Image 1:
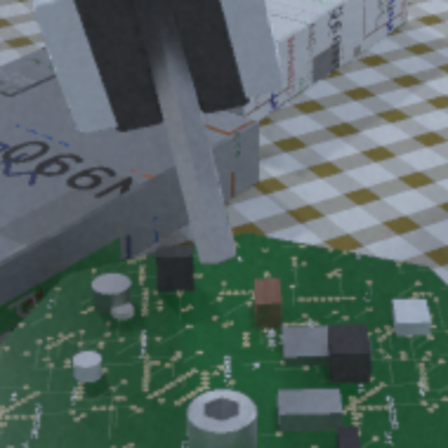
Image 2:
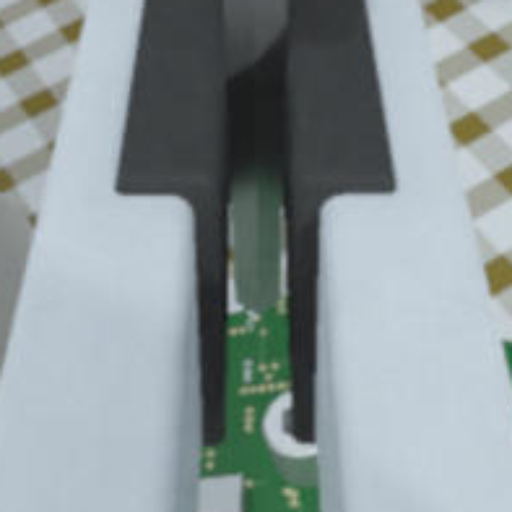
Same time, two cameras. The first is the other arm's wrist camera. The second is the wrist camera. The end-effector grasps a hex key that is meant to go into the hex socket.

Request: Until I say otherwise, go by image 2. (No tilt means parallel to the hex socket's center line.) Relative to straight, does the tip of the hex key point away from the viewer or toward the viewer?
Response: away
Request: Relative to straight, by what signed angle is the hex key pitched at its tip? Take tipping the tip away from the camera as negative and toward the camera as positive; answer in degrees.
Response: -13°
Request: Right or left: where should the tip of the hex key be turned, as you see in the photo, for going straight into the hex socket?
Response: right
